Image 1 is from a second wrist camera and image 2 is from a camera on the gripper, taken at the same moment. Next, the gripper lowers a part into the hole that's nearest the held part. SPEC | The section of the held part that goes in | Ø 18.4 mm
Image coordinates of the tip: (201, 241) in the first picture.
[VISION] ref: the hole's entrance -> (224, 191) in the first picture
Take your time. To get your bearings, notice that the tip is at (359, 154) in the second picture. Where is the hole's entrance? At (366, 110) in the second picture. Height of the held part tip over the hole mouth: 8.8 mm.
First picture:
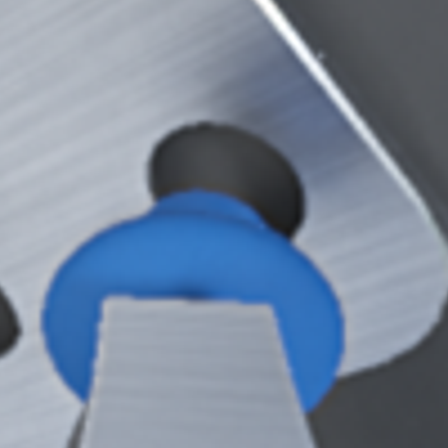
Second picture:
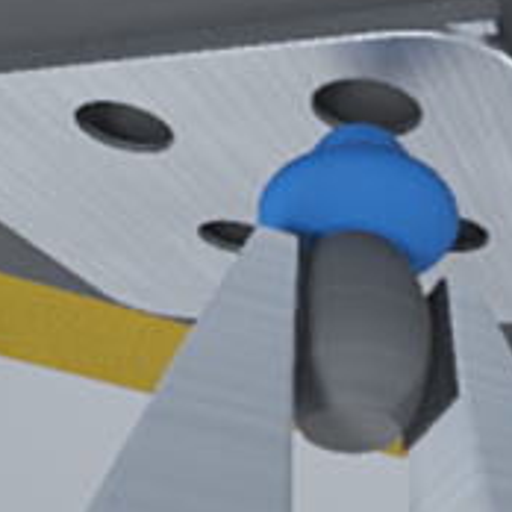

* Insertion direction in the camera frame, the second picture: [0.14, -0.83, 0.53]
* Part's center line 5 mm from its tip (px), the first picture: (198, 273)

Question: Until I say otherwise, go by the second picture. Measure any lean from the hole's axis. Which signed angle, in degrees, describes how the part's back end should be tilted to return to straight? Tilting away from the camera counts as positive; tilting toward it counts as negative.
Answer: +14°

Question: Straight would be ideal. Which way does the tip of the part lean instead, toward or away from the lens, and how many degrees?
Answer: Away from the lens, 14°
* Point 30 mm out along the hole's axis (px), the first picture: (131, 375)
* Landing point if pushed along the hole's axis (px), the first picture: (226, 192)
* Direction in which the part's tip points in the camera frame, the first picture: [0.09, -0.63, 0.77]
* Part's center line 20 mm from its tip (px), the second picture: (356, 252)
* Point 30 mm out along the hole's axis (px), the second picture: (340, 274)
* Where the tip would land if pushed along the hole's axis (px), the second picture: (366, 109)
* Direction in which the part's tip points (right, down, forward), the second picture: [0.04, -0.69, 0.72]

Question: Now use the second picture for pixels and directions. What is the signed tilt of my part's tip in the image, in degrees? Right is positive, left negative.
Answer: -5°
